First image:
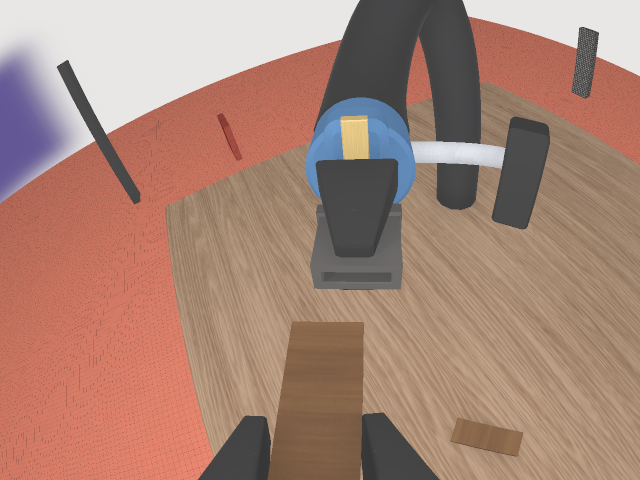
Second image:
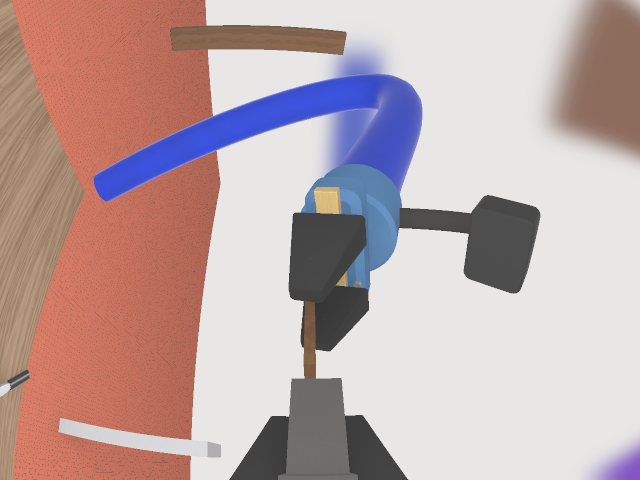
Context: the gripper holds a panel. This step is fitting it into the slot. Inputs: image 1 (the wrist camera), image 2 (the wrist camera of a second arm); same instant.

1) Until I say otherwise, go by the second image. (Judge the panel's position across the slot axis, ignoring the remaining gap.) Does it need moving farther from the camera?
No.

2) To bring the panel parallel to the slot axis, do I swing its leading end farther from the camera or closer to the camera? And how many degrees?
2.0° closer

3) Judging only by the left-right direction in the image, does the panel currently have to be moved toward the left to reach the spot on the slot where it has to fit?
No

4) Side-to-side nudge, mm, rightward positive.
2 mm

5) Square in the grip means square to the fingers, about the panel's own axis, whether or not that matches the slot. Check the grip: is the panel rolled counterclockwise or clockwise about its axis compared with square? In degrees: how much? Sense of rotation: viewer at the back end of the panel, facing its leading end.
6.1° counterclockwise
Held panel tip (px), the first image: (327, 324)
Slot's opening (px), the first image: (356, 278)
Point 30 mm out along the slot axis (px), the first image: (352, 342)
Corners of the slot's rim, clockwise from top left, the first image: (321, 272), (391, 273), (391, 282), (323, 282)
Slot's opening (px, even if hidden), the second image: (317, 416)
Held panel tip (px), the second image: (310, 387)
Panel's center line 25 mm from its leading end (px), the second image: (310, 342)
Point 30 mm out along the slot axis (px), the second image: (316, 353)
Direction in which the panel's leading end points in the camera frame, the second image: [0.02, 0.44, -0.90]
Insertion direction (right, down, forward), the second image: [0.02, 0.41, -0.91]
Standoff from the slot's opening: 21 mm
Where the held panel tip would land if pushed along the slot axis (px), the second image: (310, 432)
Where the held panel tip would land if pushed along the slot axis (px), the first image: (333, 281)
